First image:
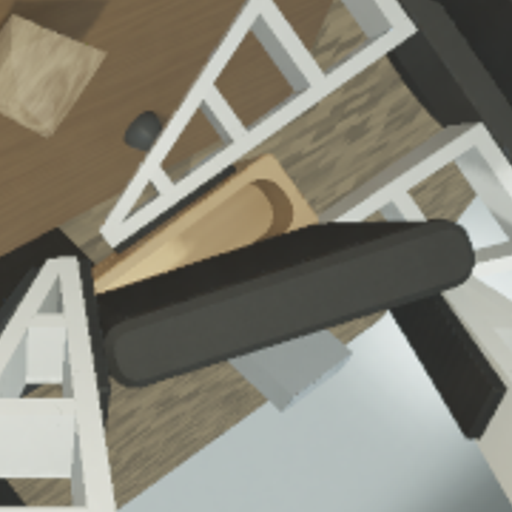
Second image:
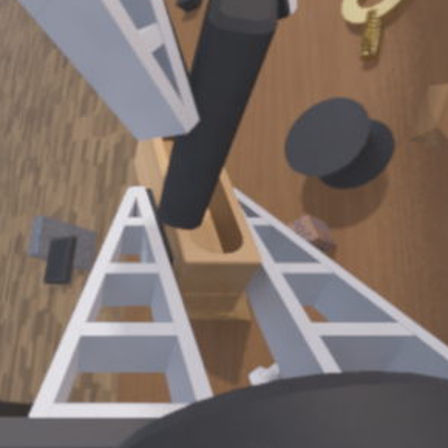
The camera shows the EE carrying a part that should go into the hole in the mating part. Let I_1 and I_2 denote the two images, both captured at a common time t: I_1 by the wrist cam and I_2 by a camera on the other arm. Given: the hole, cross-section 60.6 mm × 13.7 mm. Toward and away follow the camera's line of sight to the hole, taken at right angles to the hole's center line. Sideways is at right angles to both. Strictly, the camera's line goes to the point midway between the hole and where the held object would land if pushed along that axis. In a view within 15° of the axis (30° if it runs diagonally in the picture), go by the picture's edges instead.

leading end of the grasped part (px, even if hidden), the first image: (203, 285)
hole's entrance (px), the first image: (172, 277)
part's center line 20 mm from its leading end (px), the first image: (232, 291)
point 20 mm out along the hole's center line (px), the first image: (196, 281)
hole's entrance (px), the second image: (194, 171)
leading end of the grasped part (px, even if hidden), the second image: (189, 157)
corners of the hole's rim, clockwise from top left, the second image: (153, 111), (194, 111), (249, 253), (194, 253)
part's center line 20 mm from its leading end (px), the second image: (209, 93)
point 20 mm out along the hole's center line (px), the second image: (213, 113)
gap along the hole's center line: 8 mm
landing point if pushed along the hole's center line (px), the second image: (183, 178)
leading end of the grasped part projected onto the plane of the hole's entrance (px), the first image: (193, 283)

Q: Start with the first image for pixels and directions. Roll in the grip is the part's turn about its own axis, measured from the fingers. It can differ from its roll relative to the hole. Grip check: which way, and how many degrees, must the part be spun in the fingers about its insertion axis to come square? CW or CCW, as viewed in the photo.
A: CW 18.1°

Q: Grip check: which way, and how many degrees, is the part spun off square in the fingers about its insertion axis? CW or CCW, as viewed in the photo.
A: CCW 18.1°

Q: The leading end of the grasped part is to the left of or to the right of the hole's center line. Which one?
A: right

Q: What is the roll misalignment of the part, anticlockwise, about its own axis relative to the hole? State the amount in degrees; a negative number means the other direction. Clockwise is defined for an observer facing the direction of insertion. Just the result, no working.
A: -18.7

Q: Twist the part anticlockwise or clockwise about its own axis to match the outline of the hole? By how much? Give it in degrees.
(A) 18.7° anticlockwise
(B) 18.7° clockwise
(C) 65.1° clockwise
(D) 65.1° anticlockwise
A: A

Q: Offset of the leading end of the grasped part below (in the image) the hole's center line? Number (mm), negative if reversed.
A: +1
